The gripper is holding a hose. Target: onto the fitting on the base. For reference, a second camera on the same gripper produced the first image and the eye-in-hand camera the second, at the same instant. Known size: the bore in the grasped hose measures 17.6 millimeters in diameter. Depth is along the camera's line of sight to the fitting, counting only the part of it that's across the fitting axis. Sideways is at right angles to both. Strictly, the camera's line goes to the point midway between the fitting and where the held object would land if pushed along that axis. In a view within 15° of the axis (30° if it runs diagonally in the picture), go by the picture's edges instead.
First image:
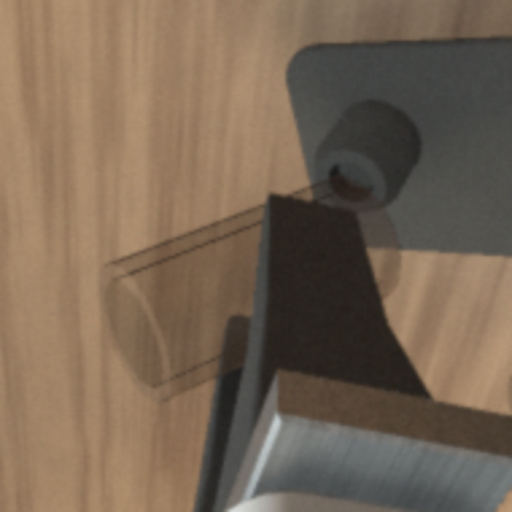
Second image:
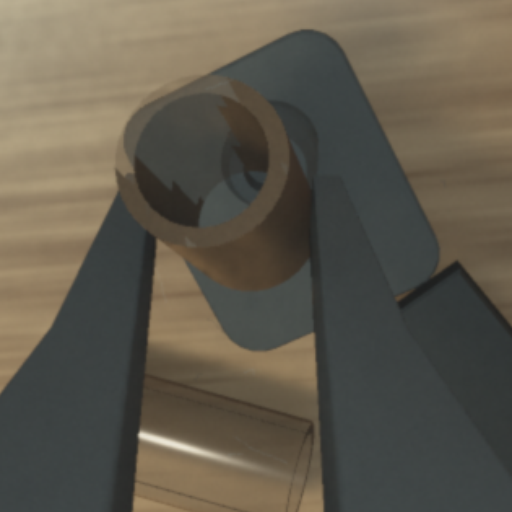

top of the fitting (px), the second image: x=267, y=169
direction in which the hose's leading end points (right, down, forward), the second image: [0.18, 0.25, 0.95]
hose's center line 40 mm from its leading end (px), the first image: x=156, y=323
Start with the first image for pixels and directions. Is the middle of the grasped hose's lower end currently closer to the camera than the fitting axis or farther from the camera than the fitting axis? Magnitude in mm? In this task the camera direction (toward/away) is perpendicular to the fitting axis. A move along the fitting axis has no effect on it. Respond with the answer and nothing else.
farther, 1.2 mm
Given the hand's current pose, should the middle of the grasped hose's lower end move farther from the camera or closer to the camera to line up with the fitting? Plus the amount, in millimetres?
closer, 1.2 mm
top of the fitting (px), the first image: x=350, y=182
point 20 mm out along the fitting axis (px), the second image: x=260, y=208
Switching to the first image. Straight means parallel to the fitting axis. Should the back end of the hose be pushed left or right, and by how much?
Right, 28.9°
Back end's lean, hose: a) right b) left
b
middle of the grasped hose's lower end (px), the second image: x=251, y=223
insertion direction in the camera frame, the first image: [0.41, -0.55, 0.73]
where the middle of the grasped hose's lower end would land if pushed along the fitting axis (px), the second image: x=255, y=202
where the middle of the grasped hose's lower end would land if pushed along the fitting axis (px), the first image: x=377, y=205
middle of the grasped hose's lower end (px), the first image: x=358, y=237
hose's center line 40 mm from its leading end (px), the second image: x=206, y=166
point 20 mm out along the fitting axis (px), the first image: x=308, y=245
